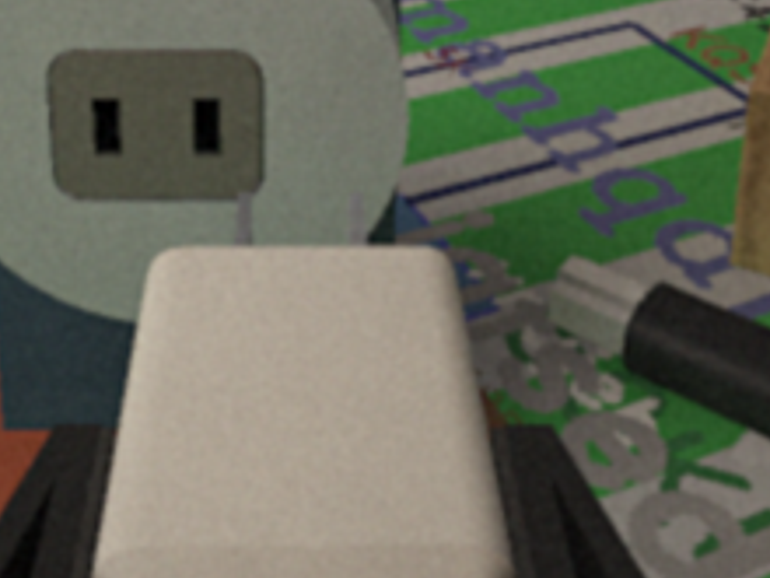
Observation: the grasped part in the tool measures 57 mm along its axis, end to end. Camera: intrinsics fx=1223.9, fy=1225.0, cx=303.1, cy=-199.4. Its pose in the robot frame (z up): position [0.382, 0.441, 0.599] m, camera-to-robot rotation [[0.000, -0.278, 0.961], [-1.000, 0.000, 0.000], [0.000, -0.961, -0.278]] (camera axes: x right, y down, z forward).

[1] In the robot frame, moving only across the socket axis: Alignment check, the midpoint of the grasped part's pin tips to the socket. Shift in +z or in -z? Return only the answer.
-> +z

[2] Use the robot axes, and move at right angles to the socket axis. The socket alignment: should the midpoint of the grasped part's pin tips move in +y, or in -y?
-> +y

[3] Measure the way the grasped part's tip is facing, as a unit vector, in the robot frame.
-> [1.00, 0.01, -0.02]

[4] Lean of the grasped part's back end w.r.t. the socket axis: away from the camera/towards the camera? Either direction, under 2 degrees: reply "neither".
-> neither

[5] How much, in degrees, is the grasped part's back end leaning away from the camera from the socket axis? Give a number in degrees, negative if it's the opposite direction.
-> -1

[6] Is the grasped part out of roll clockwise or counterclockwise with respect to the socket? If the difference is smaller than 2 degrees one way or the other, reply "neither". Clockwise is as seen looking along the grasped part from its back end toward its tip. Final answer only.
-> neither

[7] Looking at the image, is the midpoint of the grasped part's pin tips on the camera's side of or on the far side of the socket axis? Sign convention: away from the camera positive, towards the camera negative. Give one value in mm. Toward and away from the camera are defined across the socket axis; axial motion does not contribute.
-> 0.7

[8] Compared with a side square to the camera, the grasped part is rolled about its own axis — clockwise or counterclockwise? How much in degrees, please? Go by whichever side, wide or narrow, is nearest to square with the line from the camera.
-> 0 degrees

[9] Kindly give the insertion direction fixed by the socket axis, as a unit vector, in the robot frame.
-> [1.00, 0.00, 0.00]

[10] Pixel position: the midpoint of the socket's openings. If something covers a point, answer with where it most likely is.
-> [156, 127]

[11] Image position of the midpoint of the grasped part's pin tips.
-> [300, 215]

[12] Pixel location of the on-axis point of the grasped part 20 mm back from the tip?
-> [301, 331]

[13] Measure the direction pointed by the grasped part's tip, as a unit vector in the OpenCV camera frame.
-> [-0.01, -0.26, 0.97]

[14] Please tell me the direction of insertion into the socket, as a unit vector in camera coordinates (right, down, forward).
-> [0.00, -0.28, 0.96]

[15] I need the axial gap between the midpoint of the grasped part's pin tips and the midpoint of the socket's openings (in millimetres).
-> 14.6

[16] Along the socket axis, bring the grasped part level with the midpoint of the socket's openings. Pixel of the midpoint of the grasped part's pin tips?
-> [300, 146]
